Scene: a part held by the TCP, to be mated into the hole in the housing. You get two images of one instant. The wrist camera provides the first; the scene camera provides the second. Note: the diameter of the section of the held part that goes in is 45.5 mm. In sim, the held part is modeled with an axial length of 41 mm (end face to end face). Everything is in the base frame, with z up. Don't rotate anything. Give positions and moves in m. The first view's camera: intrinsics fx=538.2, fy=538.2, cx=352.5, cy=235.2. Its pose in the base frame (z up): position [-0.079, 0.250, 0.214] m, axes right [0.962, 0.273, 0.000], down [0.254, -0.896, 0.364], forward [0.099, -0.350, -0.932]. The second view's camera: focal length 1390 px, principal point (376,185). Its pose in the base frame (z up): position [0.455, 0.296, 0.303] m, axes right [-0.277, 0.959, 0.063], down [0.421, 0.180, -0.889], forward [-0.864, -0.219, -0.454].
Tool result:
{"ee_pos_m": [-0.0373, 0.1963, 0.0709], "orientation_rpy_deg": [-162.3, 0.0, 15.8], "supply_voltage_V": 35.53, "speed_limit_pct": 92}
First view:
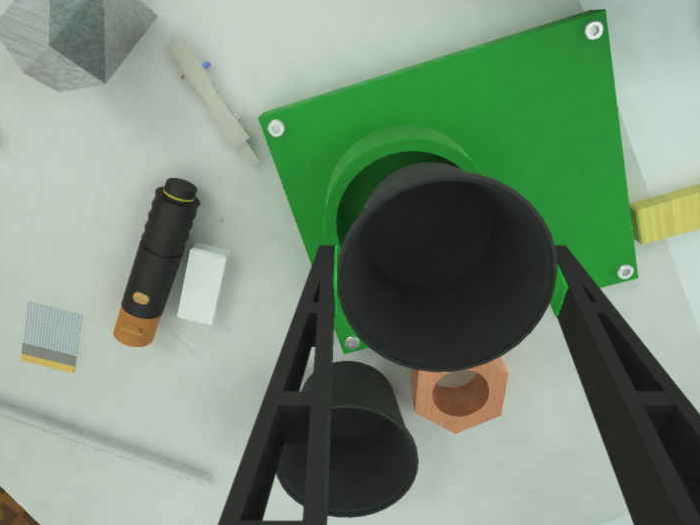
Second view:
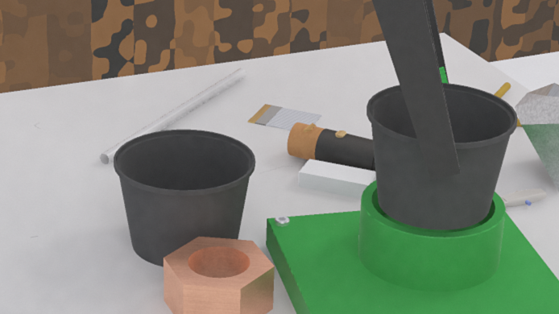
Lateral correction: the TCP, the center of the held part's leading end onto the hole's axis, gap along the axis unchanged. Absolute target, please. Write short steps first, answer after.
Now at [-0.0373, 0.1963, 0.0709]
Move by [-0.0055, -0.0013, 0.0000]
x: -0.0373 - 0.0055 = -0.0428
y: 0.1963 - 0.0013 = 0.1950
z: 0.0709 + 0.0000 = 0.0709
Answer: [-0.0428, 0.1950, 0.0709]

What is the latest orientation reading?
[-162.3, 0.0, 15.8]
